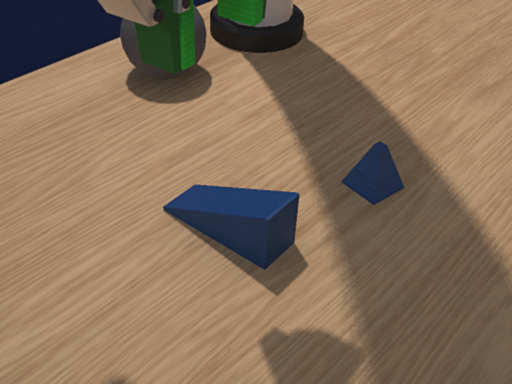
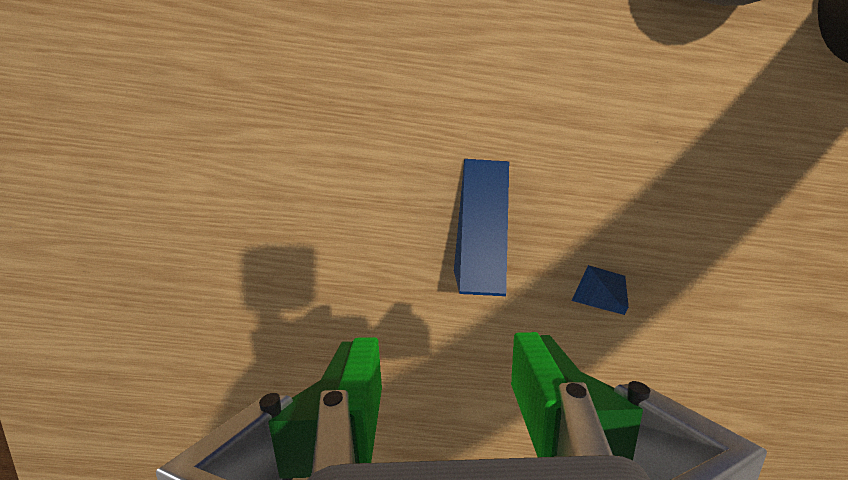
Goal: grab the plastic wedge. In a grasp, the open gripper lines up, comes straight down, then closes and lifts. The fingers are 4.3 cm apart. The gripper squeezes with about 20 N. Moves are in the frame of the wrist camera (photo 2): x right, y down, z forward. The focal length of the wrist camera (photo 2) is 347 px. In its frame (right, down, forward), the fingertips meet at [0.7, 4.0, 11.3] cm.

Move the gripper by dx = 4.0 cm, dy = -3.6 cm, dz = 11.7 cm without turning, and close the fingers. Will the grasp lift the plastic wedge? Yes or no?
No

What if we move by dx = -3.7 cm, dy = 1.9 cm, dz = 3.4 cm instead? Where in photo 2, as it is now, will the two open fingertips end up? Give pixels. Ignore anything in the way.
[301, 381] and [403, 377]

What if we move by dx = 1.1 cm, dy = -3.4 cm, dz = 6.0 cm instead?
[417, 253] and [503, 250]

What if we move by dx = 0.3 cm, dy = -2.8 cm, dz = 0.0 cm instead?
[389, 278] and [520, 274]
